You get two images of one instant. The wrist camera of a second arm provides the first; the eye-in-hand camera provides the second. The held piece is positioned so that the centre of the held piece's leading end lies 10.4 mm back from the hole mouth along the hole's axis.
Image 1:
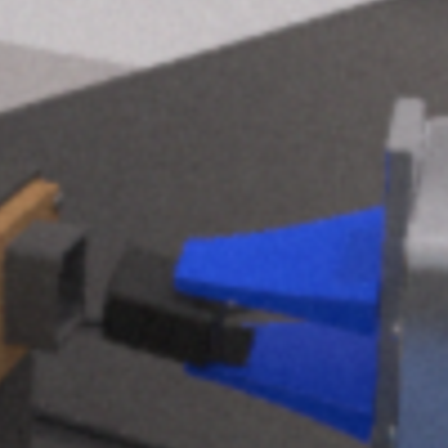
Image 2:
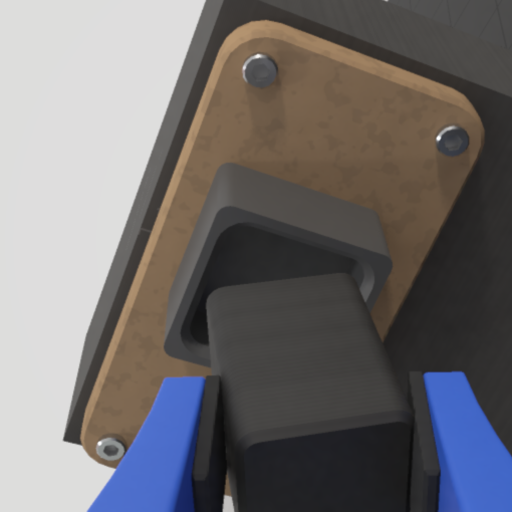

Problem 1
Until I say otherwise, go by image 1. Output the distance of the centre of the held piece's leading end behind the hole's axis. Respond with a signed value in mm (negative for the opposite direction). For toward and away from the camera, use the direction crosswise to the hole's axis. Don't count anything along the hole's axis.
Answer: 2

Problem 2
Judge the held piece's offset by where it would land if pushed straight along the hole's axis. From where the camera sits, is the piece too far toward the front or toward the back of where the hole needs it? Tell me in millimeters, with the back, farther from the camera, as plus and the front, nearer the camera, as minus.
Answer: +2 mm

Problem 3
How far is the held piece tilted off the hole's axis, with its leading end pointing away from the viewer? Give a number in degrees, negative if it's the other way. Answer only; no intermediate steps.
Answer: -3

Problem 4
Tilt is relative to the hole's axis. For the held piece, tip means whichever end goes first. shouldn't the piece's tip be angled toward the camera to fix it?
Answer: no

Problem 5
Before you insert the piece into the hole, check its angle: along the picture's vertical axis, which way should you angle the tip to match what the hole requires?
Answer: Down

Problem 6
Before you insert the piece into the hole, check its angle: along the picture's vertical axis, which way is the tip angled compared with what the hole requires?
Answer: Up

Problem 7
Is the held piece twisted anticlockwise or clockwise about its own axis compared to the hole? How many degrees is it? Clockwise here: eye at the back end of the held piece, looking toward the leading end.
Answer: Anticlockwise, 23°
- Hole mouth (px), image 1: [71, 289]
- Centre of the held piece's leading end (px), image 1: [114, 291]
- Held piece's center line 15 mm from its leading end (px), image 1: [171, 308]
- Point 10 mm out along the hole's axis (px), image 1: [110, 295]
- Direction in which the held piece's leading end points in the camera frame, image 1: [-0.95, -0.29, 0.14]
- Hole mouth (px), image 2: [276, 307]
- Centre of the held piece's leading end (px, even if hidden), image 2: [282, 337]
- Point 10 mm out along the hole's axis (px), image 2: [280, 348]
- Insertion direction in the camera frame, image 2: [-0.09, -0.48, 0.87]
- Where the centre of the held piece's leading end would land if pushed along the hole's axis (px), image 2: [279, 294]
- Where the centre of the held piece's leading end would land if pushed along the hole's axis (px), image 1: [74, 284]

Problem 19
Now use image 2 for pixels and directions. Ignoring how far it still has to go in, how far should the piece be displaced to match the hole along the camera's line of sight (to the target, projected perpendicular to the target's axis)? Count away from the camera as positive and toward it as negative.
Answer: +2 mm

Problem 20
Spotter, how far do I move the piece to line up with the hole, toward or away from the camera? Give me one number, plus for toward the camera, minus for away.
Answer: -2 mm
